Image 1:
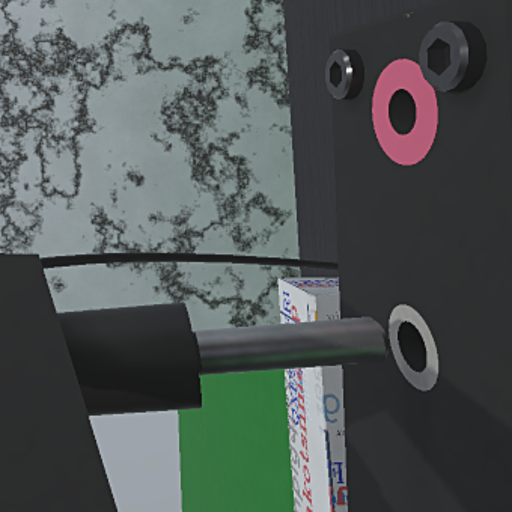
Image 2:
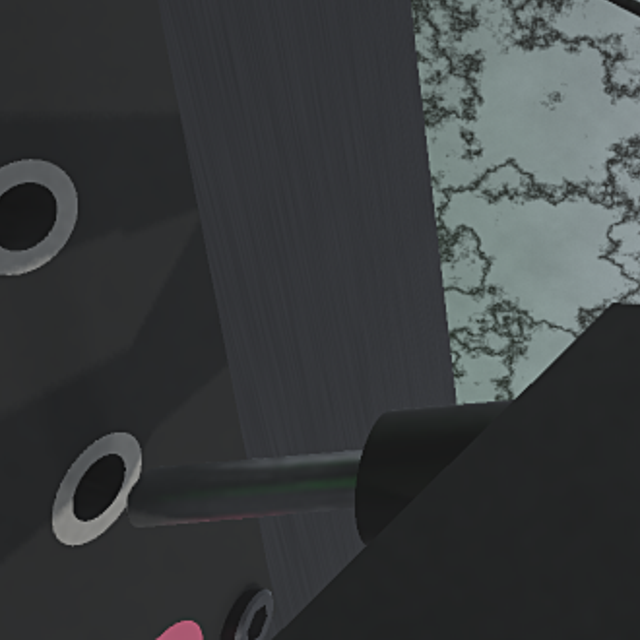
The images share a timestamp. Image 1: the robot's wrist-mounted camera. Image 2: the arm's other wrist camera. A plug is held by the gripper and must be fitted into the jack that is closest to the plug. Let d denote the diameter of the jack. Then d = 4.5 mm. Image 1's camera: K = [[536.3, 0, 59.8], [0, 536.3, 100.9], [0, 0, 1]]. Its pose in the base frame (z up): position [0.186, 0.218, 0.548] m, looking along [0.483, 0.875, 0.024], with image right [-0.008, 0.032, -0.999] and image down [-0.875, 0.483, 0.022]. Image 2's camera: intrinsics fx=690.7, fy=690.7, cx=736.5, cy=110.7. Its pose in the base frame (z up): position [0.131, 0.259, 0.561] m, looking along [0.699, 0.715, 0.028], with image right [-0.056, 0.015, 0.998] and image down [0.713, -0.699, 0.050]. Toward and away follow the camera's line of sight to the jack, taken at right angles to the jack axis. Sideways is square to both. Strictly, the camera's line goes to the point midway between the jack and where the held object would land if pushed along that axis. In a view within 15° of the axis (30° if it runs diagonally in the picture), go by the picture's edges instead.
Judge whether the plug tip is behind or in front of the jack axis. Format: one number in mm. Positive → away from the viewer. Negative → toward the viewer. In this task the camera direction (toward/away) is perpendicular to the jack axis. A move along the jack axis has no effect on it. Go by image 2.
+0.5
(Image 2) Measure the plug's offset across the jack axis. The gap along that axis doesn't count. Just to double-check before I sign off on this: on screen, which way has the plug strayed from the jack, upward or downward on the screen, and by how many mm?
Downward, 0.6 mm
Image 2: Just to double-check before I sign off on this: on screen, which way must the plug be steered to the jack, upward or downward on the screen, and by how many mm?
Upward, 0.6 mm
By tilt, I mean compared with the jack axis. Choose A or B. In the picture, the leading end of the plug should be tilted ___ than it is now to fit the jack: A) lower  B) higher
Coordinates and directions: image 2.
B
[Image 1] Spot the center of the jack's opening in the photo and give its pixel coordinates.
(412, 346)
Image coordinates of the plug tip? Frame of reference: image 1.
(381, 338)
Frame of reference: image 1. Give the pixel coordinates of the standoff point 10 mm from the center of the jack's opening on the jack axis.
(306, 347)
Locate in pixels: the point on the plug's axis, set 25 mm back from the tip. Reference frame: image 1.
(120, 358)
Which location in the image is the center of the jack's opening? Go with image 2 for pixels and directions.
(99, 486)
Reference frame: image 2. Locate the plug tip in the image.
(140, 497)
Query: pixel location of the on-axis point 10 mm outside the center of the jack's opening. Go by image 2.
(234, 491)
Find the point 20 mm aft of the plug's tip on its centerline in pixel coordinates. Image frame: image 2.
(411, 474)
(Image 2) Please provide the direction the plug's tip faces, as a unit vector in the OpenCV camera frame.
[-1.00, 0.06, -0.06]
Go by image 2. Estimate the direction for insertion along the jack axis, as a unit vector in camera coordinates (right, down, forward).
[-1.00, -0.05, -0.03]
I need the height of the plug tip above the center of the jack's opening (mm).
3.0 mm
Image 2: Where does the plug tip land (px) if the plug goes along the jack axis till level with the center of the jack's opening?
(100, 496)
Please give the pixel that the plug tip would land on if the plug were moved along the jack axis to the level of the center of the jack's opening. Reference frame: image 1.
(412, 338)
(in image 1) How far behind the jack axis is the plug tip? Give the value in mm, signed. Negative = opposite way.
-0.4
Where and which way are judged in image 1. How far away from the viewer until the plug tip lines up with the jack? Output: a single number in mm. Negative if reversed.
+0.4
